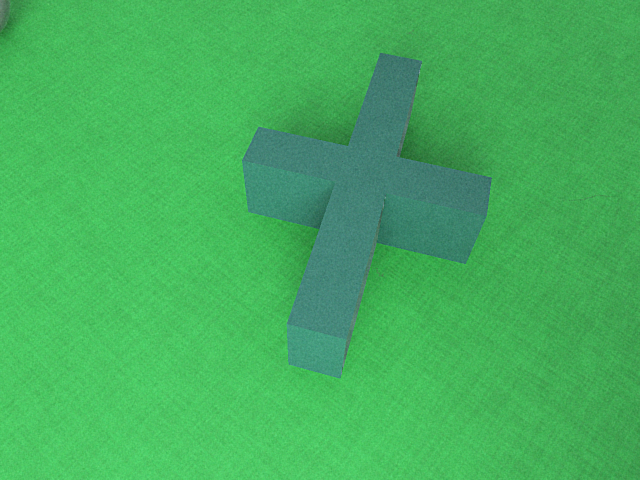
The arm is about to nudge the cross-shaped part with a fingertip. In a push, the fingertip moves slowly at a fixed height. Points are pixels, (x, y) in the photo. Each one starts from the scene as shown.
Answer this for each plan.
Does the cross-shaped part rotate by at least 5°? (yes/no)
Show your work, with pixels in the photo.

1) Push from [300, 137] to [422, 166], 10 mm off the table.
Center of mass: [362, 195]
Looking along the push, its line passes 27 mm left of the center of mass.
Pushing on the left turns it clockwise.
Answer: yes

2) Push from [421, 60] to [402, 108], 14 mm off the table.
Center of mass: [362, 195]
Looking along the push, its line passes 2 mm left of the center of mass.
That leaves almost no lever to turn it.
Answer: no

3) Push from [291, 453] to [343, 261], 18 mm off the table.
Center of mass: [362, 195]
The line of the push goes through the center of mass.
That leaves almost no lever to turn it.
Answer: no

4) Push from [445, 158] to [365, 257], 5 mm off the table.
Center of mass: [362, 195]
Looking along the push, its line passes 14 mm left of the center of mass.
Pushing on the left turns it clockwise.
Answer: yes

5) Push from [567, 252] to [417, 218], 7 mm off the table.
Center of mass: [362, 195]
Looking along the push, its line passes 2 mm right of the center of mass.
That leaves almost no lever to turn it.
Answer: no
